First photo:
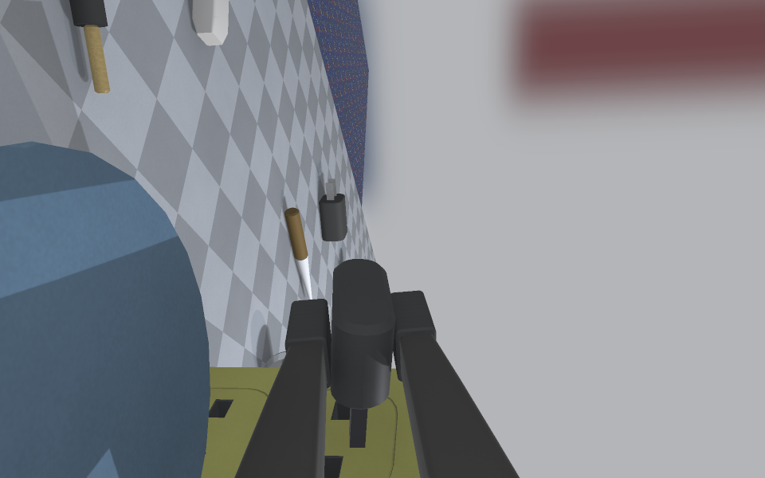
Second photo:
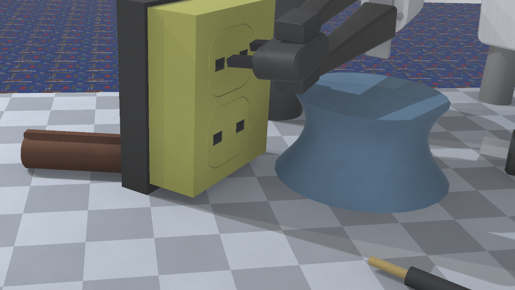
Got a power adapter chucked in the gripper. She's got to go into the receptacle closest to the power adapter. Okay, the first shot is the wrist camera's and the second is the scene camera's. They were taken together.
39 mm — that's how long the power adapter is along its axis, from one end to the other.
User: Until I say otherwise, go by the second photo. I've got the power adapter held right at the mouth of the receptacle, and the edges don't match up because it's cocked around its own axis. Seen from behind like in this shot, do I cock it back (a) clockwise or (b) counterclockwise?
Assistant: a

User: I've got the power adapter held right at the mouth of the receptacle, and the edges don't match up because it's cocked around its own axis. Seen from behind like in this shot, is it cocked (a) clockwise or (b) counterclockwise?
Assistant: b

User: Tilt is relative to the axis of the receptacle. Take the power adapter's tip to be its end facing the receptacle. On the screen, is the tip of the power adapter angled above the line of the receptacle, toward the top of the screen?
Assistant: No

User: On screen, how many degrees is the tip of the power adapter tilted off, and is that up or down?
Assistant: 6°, down

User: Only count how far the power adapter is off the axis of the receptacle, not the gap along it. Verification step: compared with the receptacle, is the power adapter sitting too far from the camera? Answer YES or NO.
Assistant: NO

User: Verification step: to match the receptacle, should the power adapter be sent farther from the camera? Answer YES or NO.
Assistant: YES

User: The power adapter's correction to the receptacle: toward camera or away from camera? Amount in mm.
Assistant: Away from camera, 4.4 mm.

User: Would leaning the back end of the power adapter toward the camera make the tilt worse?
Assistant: Yes

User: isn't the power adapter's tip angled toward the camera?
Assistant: no

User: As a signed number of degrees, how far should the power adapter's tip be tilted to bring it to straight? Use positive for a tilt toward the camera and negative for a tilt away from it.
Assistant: +2°

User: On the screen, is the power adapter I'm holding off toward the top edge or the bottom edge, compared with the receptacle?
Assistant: top
